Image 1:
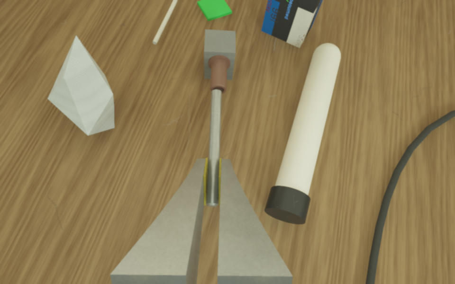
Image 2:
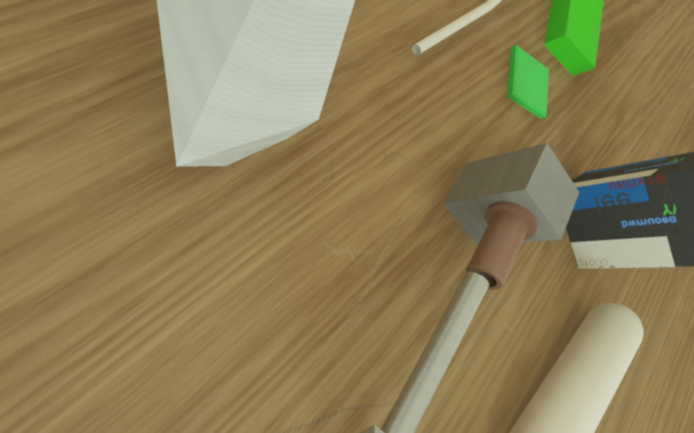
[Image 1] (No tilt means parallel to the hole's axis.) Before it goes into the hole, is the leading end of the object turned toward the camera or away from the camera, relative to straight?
toward

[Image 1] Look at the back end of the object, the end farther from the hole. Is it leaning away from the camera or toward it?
Away

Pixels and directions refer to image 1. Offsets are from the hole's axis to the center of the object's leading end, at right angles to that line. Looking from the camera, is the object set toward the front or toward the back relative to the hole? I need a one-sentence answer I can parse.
It is set toward the back.

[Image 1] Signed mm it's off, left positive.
1 mm
